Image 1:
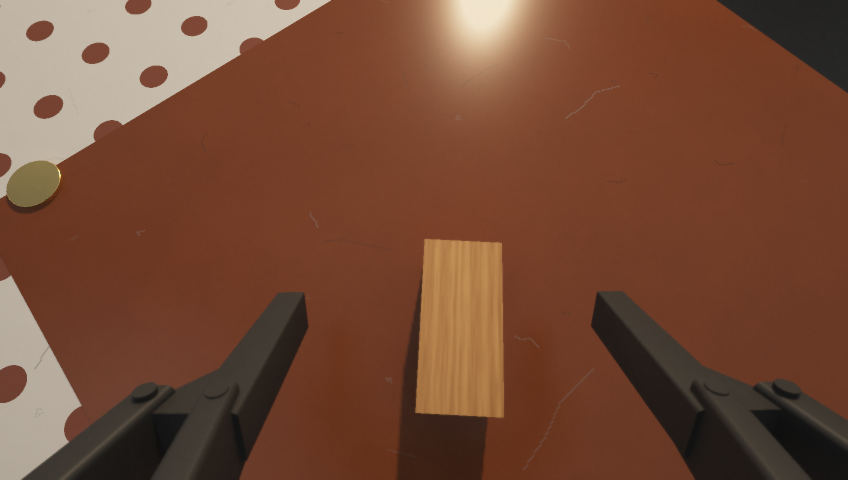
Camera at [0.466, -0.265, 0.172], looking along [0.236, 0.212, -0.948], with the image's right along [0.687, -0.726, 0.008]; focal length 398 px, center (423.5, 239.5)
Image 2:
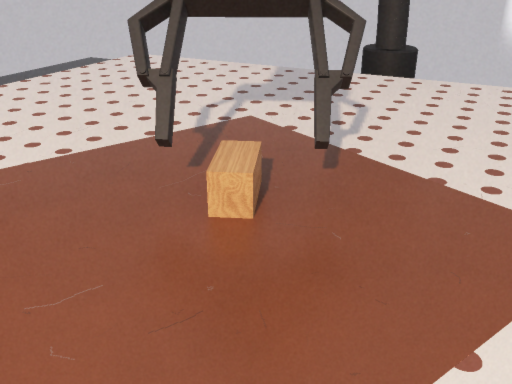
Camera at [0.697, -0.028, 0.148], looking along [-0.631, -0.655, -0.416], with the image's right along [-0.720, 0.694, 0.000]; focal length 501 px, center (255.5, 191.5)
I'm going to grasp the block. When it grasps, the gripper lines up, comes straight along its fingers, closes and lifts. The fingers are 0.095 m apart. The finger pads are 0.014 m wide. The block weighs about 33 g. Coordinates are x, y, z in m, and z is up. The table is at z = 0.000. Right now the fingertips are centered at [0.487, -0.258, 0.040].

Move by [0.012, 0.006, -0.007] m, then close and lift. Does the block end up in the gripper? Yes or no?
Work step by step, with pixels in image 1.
Open fingertips: [327, 277] and [591, 276]
Their height above the table: 0.033 m
Way in: clear.
The fingers overlap it by 0.004 m from their tips.
Width at the pads: 0.028 m
Once gripped, the pads press on it head-on.
Weight: about 33 g
Center of mass: [457, 327]
The pads can hold that.
Answer: Yes

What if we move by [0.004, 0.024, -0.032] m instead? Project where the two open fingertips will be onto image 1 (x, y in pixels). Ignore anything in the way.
[297, 275] and [522, 274]

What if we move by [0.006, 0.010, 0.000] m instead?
[299, 277] and [579, 276]

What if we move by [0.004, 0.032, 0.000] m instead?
[256, 238] and [527, 238]
